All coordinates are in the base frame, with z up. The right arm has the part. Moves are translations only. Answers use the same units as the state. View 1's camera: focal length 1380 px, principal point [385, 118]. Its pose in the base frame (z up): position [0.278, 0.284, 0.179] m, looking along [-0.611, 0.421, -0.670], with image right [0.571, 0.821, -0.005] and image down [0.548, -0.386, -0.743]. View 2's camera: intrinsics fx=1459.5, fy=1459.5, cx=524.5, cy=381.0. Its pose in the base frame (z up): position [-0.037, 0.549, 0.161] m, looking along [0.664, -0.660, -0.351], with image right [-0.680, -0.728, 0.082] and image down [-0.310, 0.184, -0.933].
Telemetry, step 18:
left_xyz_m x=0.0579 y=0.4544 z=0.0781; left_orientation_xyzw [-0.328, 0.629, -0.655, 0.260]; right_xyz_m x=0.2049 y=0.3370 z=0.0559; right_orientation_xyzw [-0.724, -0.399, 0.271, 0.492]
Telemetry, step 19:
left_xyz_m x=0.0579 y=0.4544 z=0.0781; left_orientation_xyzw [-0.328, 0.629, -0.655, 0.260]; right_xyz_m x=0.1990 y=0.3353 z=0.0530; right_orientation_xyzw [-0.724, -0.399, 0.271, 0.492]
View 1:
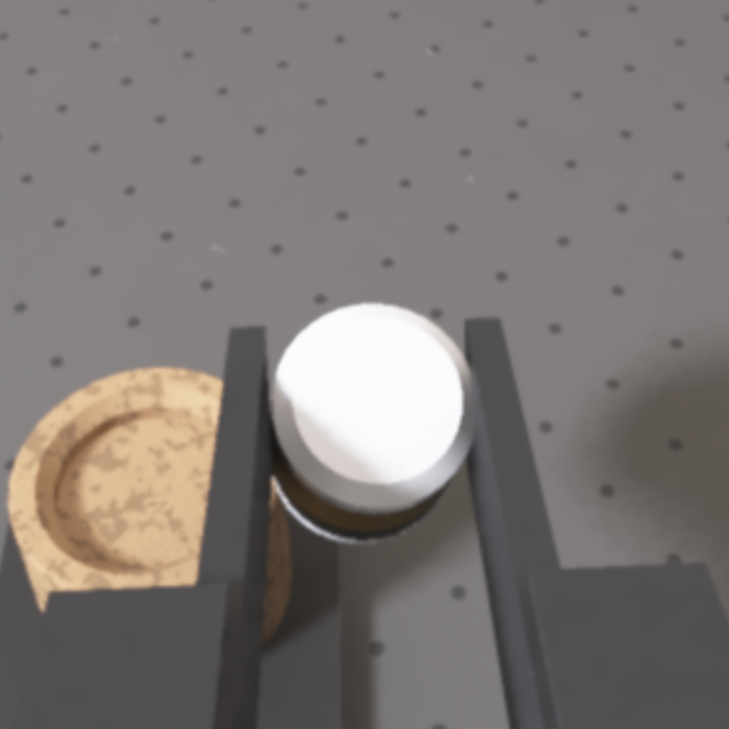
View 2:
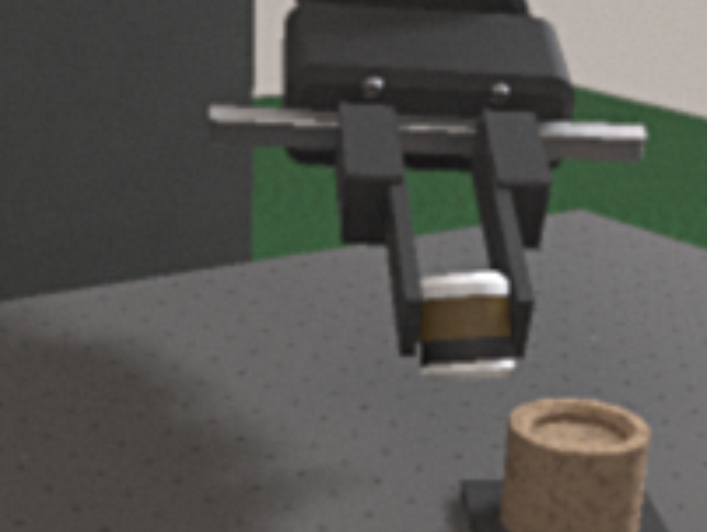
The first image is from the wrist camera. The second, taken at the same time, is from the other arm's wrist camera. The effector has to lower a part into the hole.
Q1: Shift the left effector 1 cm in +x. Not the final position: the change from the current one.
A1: x=0.0100 y=0.0000 z=0.0000

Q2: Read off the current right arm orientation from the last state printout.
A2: [-0.724, -0.399, 0.271, 0.492]

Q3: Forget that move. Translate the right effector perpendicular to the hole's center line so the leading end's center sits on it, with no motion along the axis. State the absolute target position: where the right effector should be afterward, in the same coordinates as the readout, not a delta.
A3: x=0.1810 y=0.3152 z=0.0530
